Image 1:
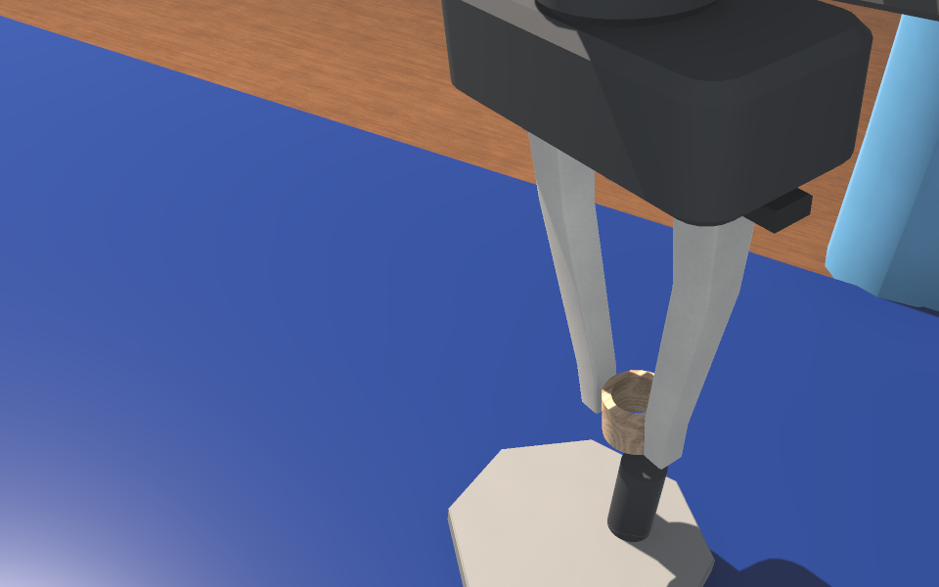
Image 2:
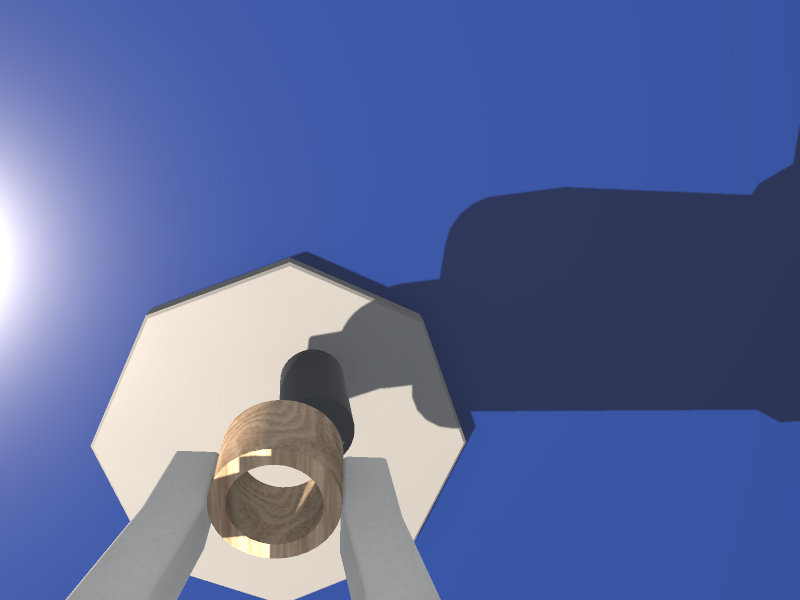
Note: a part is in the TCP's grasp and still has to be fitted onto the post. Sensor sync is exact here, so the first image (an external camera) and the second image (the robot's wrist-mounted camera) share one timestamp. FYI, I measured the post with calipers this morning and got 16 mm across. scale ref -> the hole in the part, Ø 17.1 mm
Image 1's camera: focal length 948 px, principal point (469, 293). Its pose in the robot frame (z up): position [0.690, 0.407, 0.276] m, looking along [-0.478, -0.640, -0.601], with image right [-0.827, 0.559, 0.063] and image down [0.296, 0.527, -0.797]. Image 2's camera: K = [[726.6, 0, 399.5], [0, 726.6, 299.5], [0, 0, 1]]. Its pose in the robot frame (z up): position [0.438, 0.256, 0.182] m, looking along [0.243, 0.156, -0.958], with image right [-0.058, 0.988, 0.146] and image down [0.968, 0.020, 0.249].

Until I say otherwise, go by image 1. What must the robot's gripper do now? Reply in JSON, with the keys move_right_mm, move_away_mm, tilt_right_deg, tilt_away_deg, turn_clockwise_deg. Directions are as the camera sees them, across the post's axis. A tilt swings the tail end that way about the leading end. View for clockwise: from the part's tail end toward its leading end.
{"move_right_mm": 5.1, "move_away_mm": -4.8, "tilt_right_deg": 9, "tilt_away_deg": 4, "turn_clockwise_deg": 0}
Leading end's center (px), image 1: (637, 429)
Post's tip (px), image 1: (644, 464)
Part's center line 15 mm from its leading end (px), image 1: (637, 397)
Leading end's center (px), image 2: (283, 451)
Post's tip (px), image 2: (316, 431)
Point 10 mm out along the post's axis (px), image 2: (318, 452)
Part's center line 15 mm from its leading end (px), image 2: (275, 500)
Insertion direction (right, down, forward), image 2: [-0.15, -0.25, 0.96]
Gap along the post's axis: 10.4 mm
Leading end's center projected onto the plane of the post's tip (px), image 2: (283, 429)
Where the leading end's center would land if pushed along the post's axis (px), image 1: (632, 450)
